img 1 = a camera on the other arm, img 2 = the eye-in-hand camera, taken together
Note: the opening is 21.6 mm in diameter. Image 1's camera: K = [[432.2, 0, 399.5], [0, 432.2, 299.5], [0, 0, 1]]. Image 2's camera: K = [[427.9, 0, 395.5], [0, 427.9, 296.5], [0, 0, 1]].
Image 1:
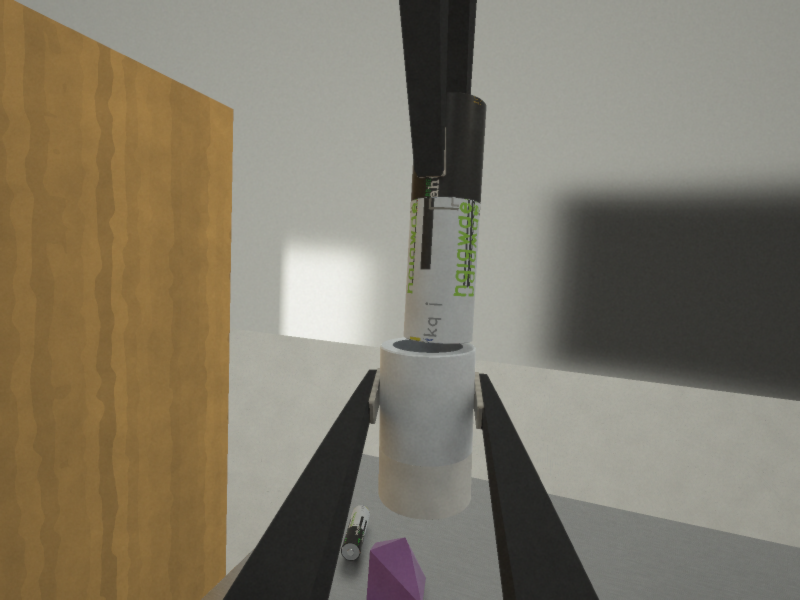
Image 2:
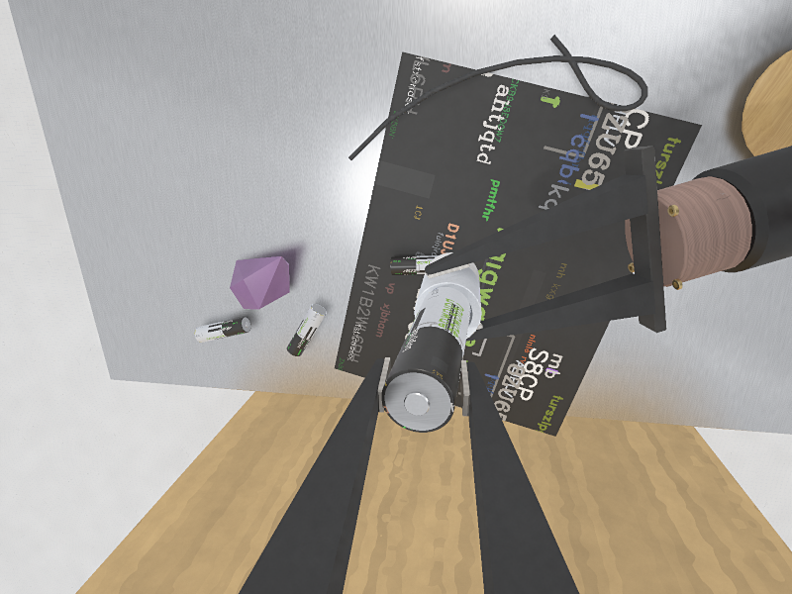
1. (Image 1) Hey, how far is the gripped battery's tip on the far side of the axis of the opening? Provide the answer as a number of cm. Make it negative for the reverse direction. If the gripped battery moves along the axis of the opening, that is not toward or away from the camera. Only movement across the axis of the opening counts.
-0.01
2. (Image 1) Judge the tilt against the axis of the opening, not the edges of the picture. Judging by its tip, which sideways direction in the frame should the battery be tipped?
Right
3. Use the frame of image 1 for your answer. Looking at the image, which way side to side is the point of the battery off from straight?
Left
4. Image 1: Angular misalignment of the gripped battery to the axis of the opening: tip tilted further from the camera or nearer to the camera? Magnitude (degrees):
Nearer, 3 degrees
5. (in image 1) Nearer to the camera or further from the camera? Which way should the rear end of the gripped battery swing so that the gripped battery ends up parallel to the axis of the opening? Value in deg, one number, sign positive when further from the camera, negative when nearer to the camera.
-3
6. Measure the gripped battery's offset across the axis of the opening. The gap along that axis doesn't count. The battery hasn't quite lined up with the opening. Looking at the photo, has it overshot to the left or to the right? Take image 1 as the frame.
It has overshot to the right.
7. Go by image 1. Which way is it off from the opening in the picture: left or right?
Right
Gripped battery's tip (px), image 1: (437, 339)
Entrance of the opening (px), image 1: (427, 345)
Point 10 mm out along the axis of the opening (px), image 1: (428, 312)
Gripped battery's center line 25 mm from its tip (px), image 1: (442, 257)
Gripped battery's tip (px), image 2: (445, 309)
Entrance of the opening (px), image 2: (447, 314)
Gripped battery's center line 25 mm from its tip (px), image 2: (438, 334)
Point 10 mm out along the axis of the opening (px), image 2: (446, 323)
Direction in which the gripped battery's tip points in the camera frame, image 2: [0.22, -0.34, 0.91]
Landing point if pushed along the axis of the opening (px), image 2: (446, 307)
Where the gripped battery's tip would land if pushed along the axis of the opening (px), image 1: (437, 345)
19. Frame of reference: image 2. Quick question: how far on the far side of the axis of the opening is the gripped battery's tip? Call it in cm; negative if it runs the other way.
-0.28
